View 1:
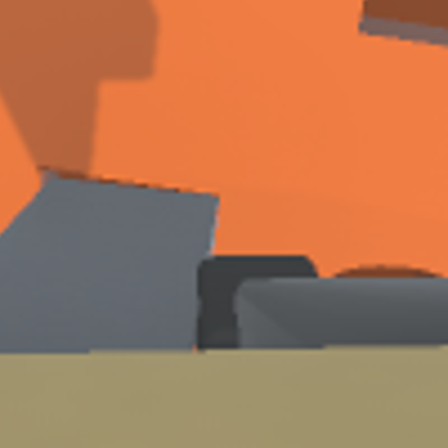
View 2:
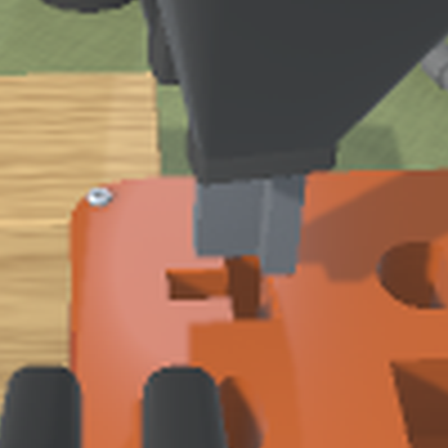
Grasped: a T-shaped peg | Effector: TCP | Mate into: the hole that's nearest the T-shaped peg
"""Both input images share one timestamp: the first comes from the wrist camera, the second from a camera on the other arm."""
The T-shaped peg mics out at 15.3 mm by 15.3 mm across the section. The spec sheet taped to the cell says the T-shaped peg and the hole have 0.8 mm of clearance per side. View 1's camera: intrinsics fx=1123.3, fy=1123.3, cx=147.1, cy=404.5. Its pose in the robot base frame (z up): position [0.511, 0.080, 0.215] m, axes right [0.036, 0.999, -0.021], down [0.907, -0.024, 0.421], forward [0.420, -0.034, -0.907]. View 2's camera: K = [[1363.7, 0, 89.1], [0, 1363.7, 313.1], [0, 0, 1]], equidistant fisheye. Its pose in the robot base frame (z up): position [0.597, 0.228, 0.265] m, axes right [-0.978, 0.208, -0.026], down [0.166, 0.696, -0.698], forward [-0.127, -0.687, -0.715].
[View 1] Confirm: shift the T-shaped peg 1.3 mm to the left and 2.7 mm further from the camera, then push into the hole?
No. Tilt the T-shaped peg's rear end 5° to the right, pivoting on its tip. Turn it 3° clockwise, as seen from its rear end. Then make that move, and push it straight in.
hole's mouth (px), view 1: (115, 264)
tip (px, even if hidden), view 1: (128, 267)
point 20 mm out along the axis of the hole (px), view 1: (104, 336)
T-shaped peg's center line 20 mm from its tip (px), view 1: (98, 338)
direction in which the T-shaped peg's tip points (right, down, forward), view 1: [0.10, -0.38, 0.92]
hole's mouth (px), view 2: (220, 282)
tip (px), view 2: (240, 248)
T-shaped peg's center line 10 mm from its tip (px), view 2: (244, 198)
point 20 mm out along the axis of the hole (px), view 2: (225, 192)
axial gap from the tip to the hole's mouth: 8.8 mm
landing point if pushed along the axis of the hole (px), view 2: (237, 287)
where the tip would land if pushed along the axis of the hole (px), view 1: (131, 240)
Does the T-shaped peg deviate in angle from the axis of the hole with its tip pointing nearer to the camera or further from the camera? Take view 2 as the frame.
nearer
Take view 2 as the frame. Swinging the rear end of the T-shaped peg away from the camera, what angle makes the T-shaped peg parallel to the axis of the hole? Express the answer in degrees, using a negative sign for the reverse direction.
-5
